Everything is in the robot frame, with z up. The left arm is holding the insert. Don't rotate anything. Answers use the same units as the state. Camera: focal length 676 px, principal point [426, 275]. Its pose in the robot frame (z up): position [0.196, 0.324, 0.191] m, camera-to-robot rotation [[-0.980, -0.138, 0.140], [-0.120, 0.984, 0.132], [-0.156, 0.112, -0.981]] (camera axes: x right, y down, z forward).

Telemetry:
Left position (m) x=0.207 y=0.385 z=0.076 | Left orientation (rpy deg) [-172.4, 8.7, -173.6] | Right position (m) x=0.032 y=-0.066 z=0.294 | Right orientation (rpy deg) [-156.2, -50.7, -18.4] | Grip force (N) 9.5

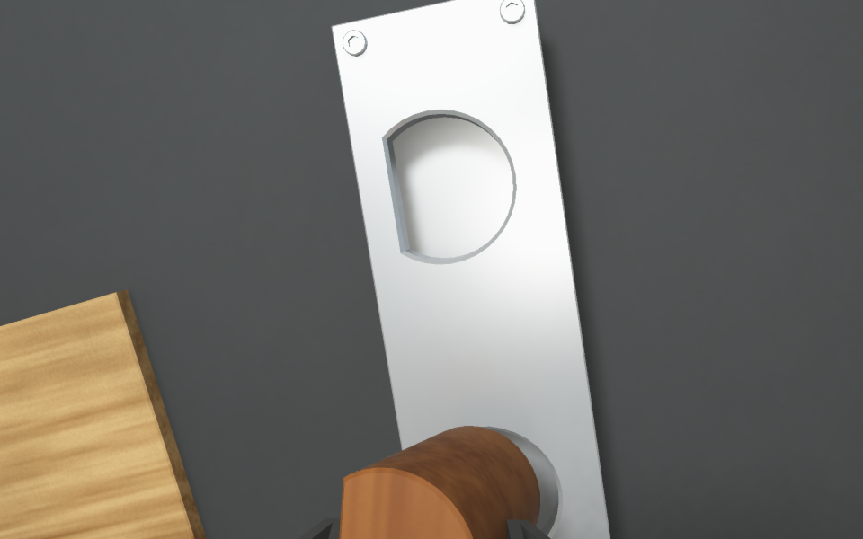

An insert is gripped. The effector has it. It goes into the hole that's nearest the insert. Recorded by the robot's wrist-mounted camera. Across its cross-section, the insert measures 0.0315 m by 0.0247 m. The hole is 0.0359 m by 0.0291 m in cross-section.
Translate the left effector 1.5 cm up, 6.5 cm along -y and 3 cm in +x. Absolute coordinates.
x=0.237 y=0.320 z=0.091
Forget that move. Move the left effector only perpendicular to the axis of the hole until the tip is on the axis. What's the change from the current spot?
x=-0.003 y=0.008 z=0.000
